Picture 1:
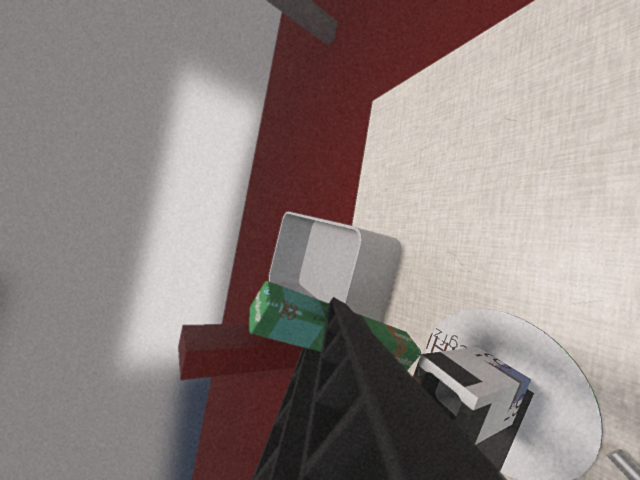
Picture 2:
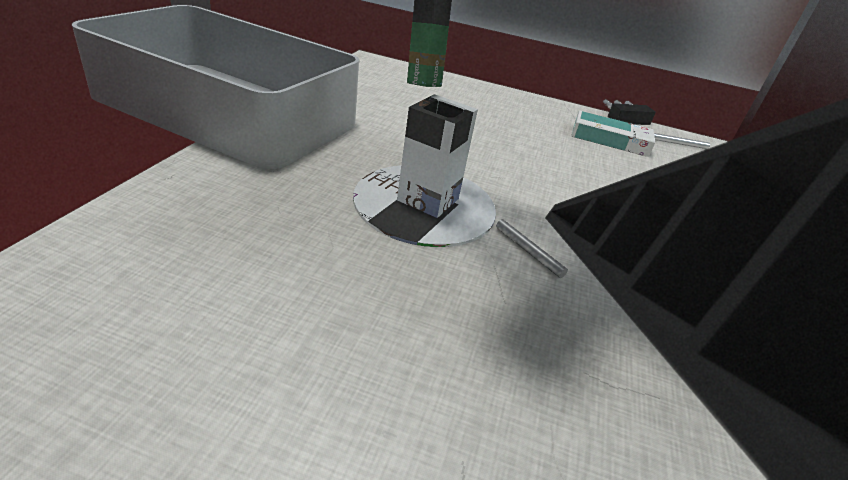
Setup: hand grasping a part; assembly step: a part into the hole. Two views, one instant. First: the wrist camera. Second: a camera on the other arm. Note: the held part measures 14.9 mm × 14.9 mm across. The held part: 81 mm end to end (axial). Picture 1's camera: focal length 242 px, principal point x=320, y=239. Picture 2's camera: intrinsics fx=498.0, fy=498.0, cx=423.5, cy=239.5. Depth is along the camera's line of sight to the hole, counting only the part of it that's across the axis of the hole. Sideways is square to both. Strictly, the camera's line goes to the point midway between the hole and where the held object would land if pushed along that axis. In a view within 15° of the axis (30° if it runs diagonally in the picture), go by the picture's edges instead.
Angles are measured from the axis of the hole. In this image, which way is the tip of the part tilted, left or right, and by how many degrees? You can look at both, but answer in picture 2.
Right, 3 degrees
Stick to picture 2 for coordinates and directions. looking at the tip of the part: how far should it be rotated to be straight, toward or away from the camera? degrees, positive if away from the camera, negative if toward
+15°
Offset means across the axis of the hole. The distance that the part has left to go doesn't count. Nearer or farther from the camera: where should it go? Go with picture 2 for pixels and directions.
nearer
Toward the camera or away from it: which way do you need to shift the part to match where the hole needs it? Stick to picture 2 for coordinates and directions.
Toward
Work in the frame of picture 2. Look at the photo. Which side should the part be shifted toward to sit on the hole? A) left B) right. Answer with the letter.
B
